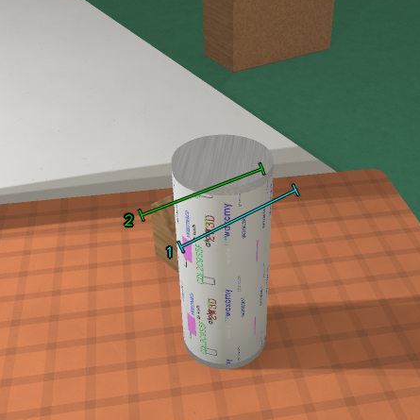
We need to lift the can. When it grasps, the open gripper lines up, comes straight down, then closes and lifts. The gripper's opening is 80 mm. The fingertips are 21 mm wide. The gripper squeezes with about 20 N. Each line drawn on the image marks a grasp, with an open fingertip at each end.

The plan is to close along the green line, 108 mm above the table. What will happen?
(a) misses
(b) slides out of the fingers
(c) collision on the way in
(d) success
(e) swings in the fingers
d
